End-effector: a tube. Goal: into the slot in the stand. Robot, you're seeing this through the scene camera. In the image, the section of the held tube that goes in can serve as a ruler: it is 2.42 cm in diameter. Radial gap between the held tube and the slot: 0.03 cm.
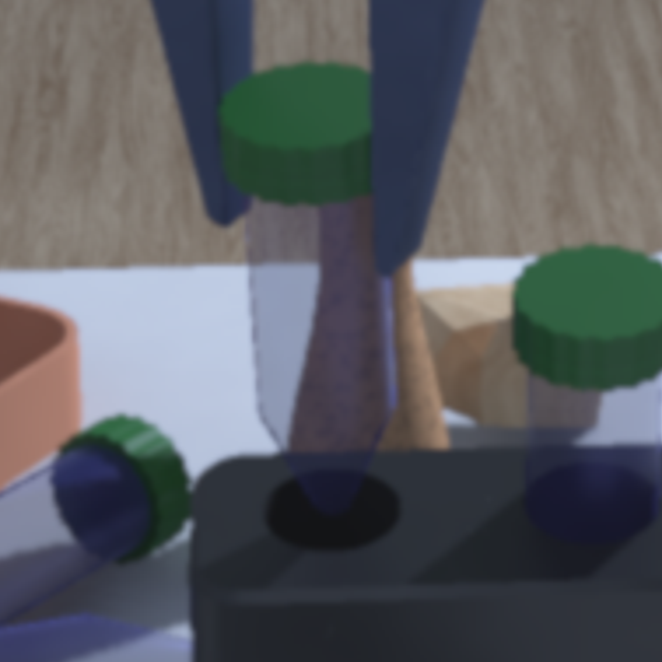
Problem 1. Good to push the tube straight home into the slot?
Yes. It's lined up and straight, so slide it straight in.
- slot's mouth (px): (332,509)
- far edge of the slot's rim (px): (331,468)
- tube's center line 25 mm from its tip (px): (325,388)
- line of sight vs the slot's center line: 53°
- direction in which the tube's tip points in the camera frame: [-0.02, 0.88, 0.48]
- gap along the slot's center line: 1.3 mm
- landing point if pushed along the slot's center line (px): (332,510)
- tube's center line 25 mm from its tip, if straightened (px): (330,389)
